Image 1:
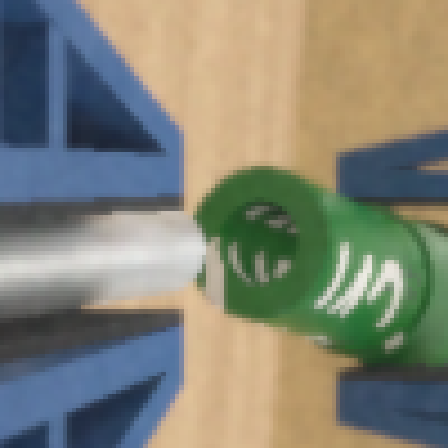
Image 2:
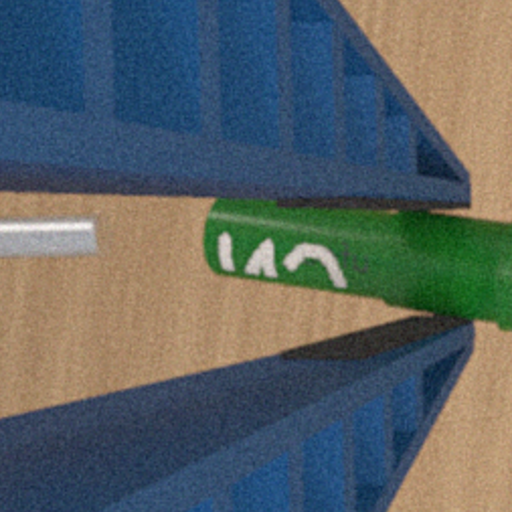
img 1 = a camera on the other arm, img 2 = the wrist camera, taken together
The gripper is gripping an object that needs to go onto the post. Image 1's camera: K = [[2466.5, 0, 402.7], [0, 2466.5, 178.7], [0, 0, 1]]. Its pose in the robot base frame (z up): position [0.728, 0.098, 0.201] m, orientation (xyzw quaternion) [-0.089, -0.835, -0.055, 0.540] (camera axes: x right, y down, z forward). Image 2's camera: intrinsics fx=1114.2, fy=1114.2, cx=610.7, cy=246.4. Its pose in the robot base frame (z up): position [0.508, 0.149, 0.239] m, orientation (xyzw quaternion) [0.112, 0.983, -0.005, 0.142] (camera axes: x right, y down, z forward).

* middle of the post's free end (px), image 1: [164, 249]
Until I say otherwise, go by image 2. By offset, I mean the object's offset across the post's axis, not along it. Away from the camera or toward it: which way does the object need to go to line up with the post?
away
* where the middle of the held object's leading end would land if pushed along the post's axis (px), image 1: [198, 248]
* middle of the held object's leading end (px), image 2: [224, 232]
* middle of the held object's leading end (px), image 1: [257, 242]
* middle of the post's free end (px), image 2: [104, 235]
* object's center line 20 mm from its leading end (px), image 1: [351, 277]
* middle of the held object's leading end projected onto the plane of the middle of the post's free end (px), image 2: [96, 234]
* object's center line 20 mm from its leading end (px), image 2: [384, 255]
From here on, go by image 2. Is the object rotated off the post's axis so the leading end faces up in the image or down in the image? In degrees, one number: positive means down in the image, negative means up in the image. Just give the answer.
-9
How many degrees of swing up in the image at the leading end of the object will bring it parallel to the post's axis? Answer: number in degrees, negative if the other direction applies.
-9
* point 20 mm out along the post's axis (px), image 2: [268, 231]
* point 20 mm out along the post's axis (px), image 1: [243, 241]
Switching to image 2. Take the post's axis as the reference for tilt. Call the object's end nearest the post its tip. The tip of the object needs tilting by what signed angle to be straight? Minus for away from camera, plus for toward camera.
+7°
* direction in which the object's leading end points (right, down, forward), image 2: [-0.98, -0.14, 0.16]
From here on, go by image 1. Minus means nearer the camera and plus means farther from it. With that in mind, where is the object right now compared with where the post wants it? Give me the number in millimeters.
-2 mm
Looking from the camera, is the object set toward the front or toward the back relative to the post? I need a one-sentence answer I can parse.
It is set toward the front.
